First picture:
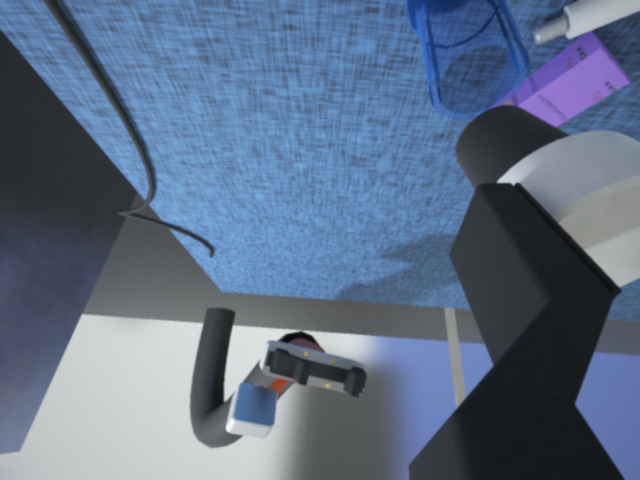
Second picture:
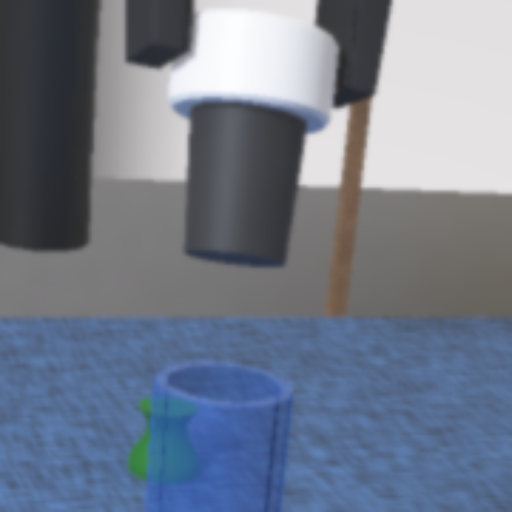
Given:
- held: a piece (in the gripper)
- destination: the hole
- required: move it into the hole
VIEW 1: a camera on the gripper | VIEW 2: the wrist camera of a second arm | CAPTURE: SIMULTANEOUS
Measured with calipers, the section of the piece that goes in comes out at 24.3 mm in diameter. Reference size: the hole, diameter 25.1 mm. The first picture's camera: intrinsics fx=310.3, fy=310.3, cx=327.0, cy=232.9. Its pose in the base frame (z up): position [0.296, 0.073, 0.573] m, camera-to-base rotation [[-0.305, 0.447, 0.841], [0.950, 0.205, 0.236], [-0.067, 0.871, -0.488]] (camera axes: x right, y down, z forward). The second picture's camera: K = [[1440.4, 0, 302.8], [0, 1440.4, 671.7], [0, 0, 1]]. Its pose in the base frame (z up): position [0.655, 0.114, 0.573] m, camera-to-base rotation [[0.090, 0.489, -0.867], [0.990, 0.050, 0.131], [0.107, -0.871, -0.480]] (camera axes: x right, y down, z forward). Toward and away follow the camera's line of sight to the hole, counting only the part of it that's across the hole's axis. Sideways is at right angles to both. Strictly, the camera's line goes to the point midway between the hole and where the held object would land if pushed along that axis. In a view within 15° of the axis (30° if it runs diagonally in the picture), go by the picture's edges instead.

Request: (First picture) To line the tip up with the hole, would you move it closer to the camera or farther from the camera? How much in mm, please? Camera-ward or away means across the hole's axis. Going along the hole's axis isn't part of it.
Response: closer, 0.1 mm
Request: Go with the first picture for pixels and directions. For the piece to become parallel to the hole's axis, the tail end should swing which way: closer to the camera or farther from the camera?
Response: farther
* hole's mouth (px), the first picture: (476, 83)
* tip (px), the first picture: (492, 141)
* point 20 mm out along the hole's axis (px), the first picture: (487, 124)
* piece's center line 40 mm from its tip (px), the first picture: (585, 233)
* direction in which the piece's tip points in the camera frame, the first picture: [-0.08, -0.68, 0.73]
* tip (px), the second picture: (234, 259)
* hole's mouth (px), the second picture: (223, 383)
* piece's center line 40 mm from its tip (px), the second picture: (254, 61)
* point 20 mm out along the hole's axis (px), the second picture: (231, 292)
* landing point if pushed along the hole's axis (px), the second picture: (224, 383)
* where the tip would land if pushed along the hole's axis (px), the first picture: (477, 83)
